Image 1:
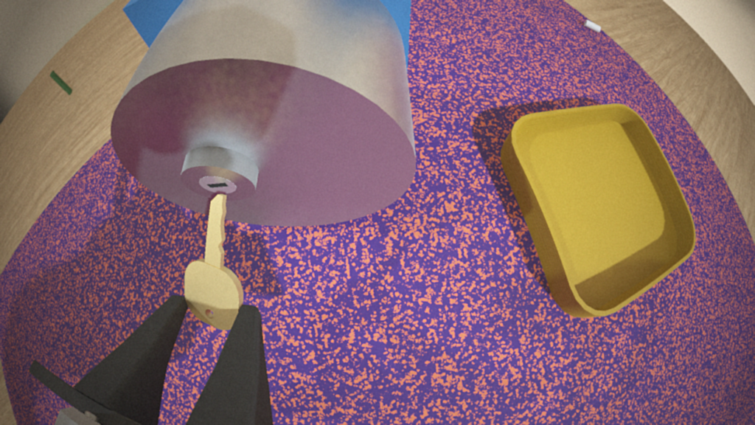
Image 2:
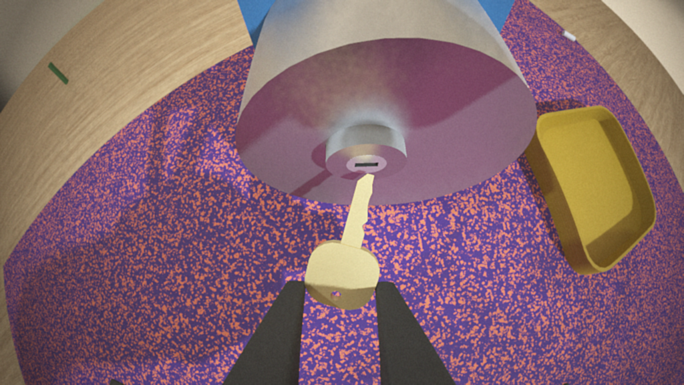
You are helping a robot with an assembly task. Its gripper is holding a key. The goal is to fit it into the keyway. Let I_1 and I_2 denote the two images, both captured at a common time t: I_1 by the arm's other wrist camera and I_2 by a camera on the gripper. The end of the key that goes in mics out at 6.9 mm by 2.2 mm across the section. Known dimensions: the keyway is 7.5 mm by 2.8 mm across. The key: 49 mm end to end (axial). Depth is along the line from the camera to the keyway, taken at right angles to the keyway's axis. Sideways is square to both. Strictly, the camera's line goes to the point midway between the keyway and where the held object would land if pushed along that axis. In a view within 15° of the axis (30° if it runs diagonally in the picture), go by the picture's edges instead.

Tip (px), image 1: (222, 194)
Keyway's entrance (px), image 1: (217, 185)
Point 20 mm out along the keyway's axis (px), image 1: (207, 245)
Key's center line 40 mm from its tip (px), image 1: (212, 302)
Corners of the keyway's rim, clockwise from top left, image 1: (206, 184), (225, 182), (229, 186), (210, 187)
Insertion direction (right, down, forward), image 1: [-0.03, -0.94, 0.34]
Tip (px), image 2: (370, 174)
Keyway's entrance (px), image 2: (366, 164)
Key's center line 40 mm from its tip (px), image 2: (339, 283)
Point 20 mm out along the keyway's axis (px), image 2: (370, 226)
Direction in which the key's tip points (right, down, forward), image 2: [0.26, -0.95, -0.16]
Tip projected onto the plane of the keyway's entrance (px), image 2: (370, 167)
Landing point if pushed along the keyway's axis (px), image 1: (223, 187)
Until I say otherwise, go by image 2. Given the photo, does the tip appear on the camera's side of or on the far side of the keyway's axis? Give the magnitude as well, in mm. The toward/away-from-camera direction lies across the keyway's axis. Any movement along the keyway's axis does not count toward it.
Far side, 2 mm
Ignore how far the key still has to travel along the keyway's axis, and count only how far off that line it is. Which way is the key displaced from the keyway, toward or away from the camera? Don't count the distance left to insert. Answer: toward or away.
away
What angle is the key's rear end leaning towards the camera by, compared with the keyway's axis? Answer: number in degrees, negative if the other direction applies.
-28
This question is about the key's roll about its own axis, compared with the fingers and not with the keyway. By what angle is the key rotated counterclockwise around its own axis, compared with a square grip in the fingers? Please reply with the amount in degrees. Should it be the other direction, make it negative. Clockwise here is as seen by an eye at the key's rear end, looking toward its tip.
6
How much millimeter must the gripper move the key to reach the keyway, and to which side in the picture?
1 mm to the left
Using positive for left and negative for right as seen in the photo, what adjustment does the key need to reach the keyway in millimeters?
+1 mm
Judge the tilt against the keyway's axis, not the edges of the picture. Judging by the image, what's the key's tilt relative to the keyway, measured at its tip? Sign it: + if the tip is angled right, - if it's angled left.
19°
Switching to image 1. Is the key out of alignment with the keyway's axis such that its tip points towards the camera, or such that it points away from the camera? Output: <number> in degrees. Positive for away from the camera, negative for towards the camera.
-33
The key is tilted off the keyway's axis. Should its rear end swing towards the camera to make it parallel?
Yes
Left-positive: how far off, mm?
-2 mm
